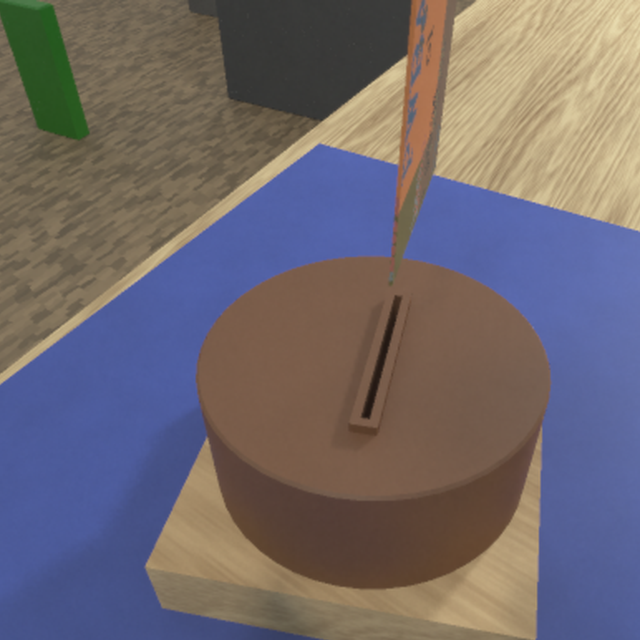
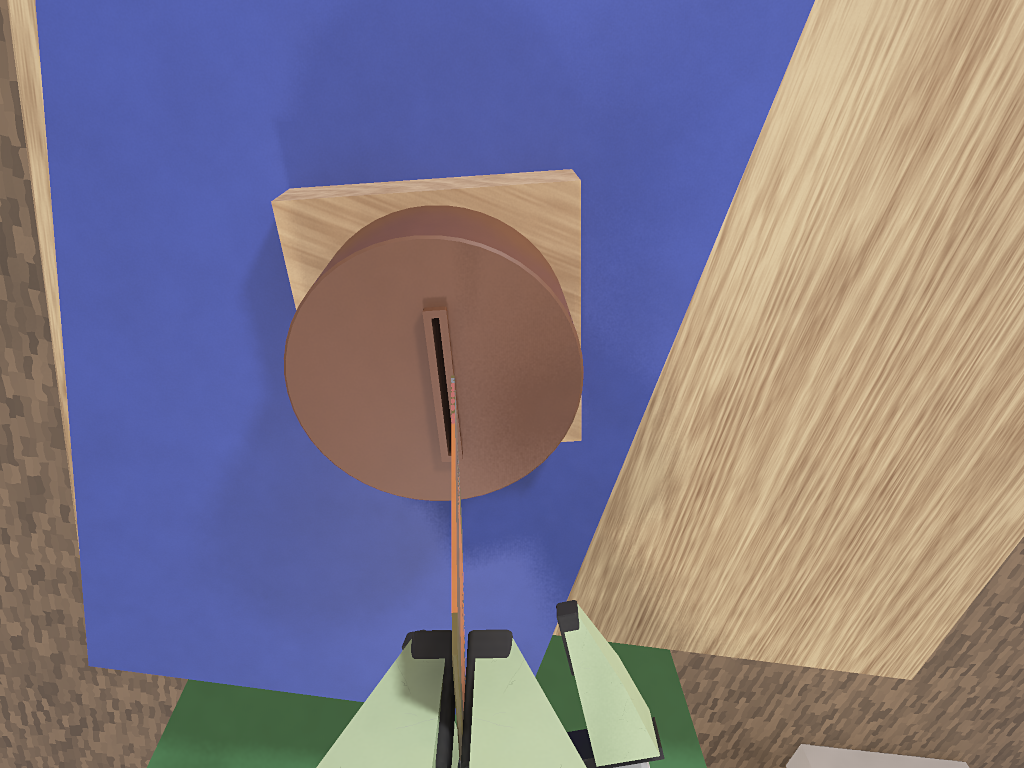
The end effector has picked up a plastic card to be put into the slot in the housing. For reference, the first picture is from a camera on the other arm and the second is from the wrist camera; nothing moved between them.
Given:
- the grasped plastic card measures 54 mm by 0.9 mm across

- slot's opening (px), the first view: (383,351)
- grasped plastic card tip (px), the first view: (414,221)
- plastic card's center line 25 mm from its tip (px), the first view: (424,128)
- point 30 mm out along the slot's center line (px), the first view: (386,268)
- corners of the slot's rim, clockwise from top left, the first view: (394,295), (402,296), (369,419), (360,417)
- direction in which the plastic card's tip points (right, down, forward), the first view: [-0.05, 0.66, 0.75]
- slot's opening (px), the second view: (443,391)
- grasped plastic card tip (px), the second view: (457,455)
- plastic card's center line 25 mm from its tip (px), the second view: (457,514)
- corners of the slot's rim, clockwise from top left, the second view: (431,318), (439,317), (455,455), (448,455)
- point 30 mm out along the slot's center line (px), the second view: (438,436)
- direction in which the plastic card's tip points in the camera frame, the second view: [-0.07, -0.50, 0.86]
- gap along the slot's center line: 44 mm
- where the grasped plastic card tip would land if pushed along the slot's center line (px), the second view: (461,384)
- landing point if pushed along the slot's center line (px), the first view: (405,350)
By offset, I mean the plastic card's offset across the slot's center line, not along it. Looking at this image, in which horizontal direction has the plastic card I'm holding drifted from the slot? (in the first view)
To the right.
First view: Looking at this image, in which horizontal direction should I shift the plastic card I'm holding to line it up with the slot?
To the left.
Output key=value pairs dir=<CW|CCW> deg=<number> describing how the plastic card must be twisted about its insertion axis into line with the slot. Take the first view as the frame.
dir=CCW deg=3
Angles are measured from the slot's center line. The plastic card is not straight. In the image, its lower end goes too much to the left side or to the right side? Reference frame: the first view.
left
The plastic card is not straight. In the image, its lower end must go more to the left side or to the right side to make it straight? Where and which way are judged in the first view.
right
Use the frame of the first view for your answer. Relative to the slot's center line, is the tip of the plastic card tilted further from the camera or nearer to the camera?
further
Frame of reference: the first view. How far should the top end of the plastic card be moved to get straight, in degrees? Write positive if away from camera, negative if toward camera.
+3°
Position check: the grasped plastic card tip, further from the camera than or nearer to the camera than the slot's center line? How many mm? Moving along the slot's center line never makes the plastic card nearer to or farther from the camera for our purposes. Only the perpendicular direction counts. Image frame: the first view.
1 mm further
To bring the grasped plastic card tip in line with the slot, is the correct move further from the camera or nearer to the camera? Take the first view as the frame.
nearer
